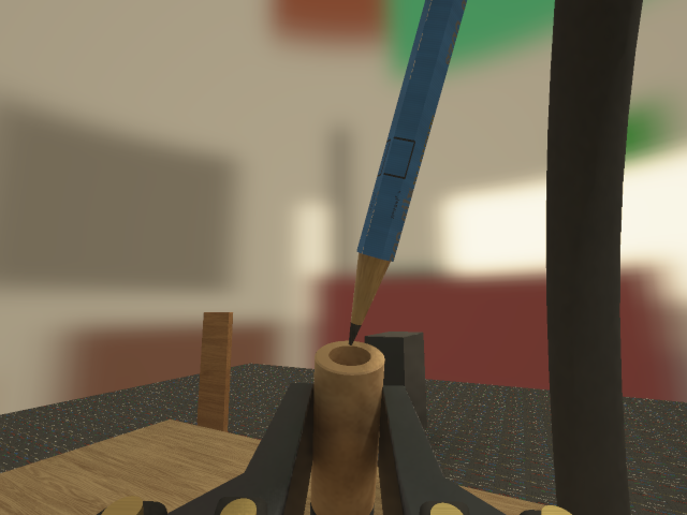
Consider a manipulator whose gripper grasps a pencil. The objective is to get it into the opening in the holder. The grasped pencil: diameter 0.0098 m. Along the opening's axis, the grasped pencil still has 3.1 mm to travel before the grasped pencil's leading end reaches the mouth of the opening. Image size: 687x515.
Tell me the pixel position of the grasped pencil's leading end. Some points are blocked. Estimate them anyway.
[350, 344]
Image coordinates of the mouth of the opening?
[349, 355]
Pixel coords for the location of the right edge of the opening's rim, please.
[371, 356]
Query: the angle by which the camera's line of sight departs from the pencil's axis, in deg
72
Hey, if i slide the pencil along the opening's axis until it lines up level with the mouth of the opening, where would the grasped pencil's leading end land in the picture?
[349, 355]
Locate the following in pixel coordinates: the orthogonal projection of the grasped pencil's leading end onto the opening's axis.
[350, 344]
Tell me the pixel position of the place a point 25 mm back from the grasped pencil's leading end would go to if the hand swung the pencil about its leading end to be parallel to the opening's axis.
[355, 248]
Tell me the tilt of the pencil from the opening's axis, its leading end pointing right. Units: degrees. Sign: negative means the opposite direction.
-12
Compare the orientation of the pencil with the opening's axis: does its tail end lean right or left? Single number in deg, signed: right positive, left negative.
12
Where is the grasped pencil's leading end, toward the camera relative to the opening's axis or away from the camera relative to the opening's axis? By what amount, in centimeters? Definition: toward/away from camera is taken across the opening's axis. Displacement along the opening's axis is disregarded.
0.04 cm toward
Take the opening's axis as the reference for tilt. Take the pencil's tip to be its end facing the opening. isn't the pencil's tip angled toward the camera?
yes
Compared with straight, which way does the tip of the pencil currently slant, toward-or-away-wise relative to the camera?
Toward the camera
